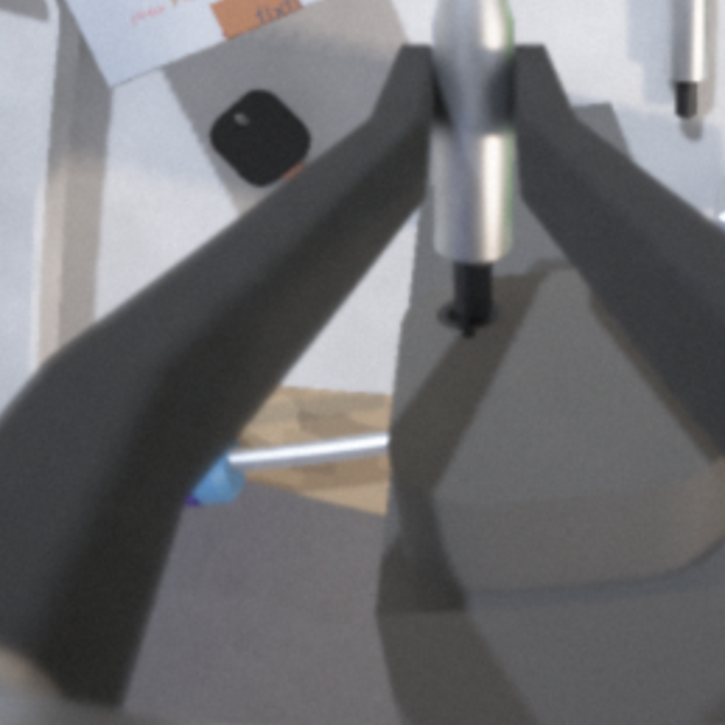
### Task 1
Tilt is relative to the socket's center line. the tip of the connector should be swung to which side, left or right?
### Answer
right
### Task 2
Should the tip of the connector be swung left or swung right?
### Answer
It should be swung right.
